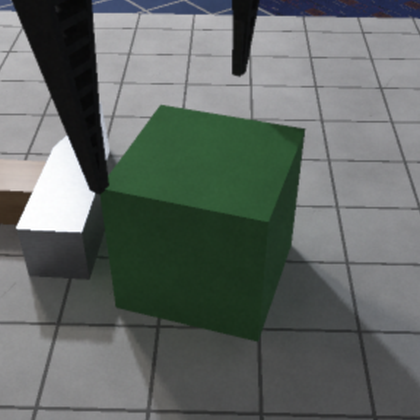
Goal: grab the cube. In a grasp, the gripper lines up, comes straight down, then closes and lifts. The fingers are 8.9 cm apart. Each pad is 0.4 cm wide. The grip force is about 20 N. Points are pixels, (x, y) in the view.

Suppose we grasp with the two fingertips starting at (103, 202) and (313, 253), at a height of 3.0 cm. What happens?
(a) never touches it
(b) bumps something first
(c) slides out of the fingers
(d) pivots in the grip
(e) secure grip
e
